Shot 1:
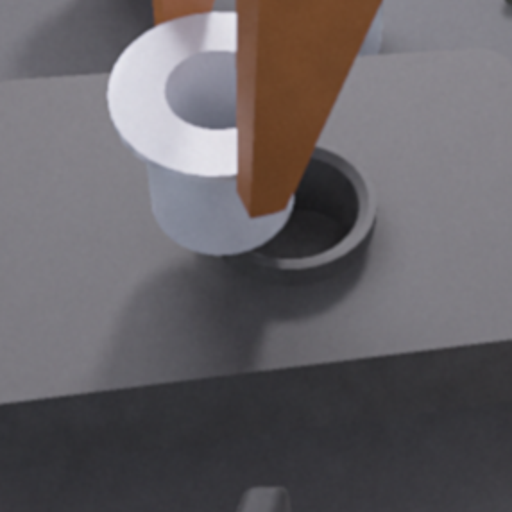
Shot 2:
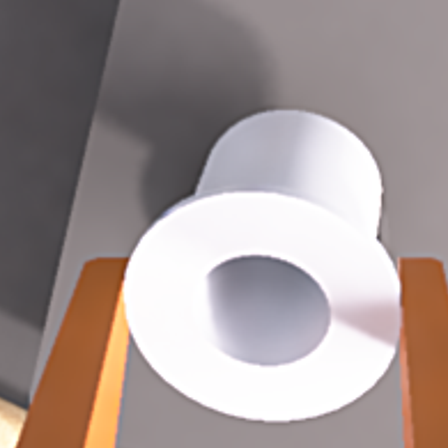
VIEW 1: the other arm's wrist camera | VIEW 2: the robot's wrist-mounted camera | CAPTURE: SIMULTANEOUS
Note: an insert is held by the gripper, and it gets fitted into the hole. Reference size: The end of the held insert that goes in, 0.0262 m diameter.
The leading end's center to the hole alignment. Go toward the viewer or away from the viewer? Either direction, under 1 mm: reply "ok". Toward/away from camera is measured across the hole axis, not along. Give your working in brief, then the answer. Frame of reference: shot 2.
Shot 2: leading end at (291, 188), hole at (285, 240)
Shot 1: leading end at (223, 195), hole at (292, 199)
Let g be the gap along the axis, d the offset away from shot 2's camera, and s the offset to the right in shot 2
s ≈ 0.6 mm
In shot 2 it looks -7.8 mm out along the axis: 0.55 g + 0.84 d = -7.8
In shot 1 it looks -13.0 mm across the axis (right is positive): 0.95 d - 0.32 s = -13.0
Solving: g = 6.4 mm, d = -13.5 mm
Final answer: away

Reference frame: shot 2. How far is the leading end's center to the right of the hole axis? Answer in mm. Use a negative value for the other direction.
0.6

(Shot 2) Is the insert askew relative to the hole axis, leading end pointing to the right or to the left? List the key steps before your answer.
Leading end at (291, 188)
30 mm back along its center line: (262, 308)
If it were straight, that would be at (285, 309)
The difference has a component of 22.7 px to the left
At about 7.85 px/mm, that's 22.7 / 7.85 = 2.9 mm
Its tail end leans asin(2.9 / 30) = 6° that way, so its leading end points to the right
Final answer: right
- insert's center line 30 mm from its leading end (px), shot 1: (219, 92)
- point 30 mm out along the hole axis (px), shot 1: (291, 91)
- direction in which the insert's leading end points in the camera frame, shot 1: [-0.13, 0.63, 0.76]
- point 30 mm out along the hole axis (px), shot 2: (278, 360)
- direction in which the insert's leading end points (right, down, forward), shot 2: [0.09, -0.51, 0.86]
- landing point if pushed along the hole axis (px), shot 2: (292, 167)
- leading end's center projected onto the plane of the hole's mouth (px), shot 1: (224, 216)
